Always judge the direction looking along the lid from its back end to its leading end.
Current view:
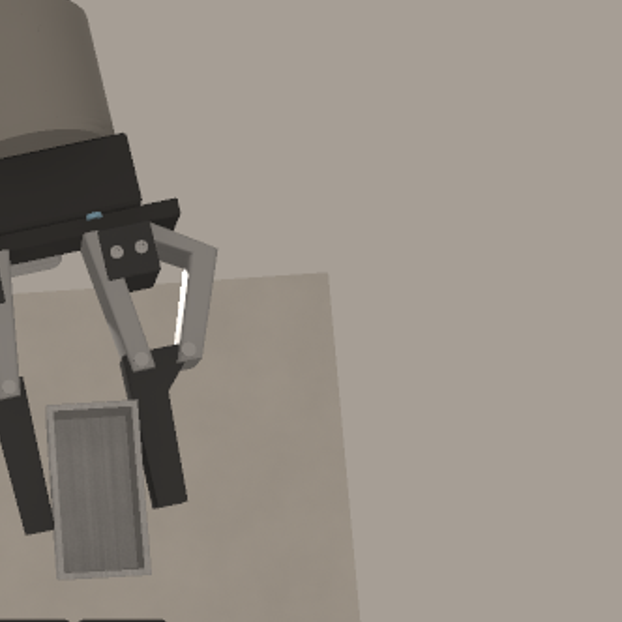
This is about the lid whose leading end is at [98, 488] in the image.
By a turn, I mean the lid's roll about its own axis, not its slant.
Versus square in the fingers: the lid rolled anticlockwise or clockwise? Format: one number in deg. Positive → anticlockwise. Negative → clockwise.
8
